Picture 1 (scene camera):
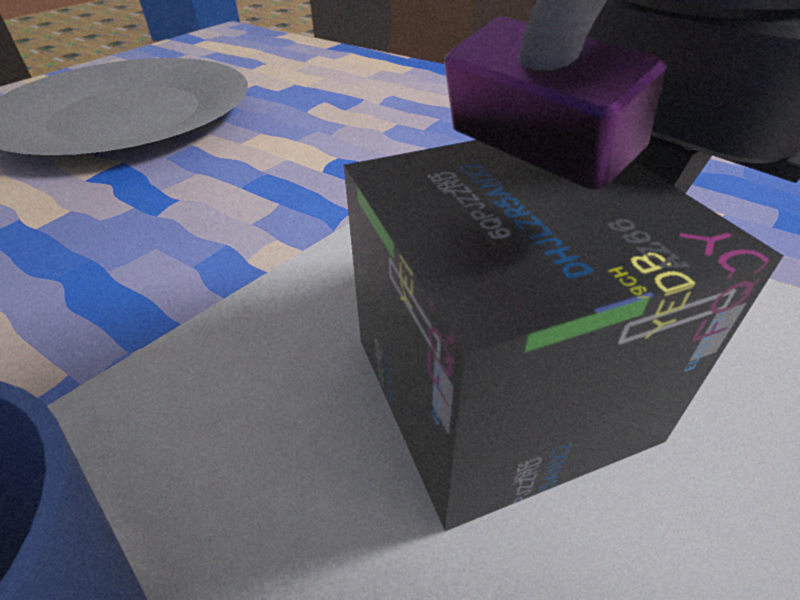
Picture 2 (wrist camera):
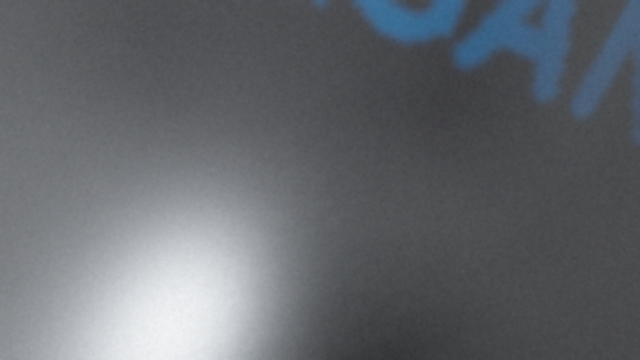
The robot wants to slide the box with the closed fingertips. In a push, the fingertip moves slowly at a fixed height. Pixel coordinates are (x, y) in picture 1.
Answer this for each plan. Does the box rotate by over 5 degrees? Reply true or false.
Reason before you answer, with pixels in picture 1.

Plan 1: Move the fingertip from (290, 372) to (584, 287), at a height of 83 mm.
Center of mass: (513, 310)
Looking along the push, its line passes 33 mm right of the center of mass.
Pushing on the right turns it counterclockwise.
Answer: true
